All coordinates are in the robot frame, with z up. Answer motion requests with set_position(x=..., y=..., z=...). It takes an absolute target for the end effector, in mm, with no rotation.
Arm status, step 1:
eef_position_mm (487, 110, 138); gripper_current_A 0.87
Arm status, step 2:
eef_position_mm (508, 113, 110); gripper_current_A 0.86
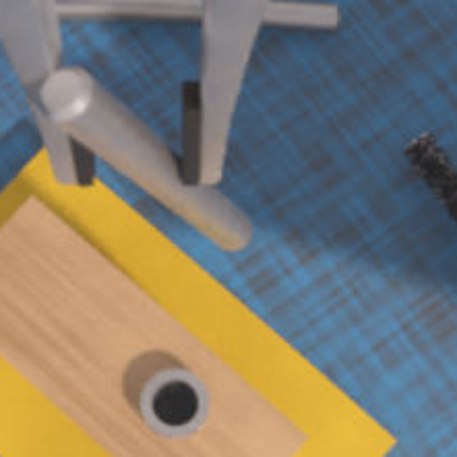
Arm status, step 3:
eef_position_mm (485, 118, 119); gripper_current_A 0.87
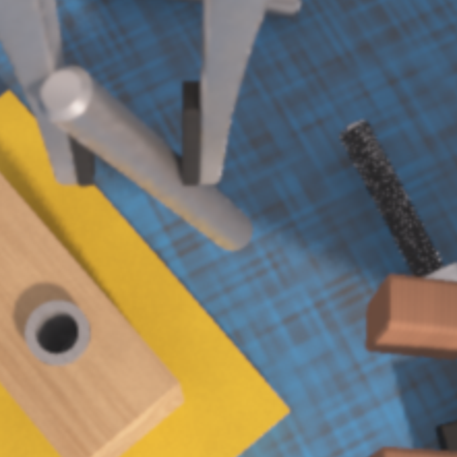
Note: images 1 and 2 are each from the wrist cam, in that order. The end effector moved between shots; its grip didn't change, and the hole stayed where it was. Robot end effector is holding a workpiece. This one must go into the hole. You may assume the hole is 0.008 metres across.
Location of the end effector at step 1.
(487, 110, 138)
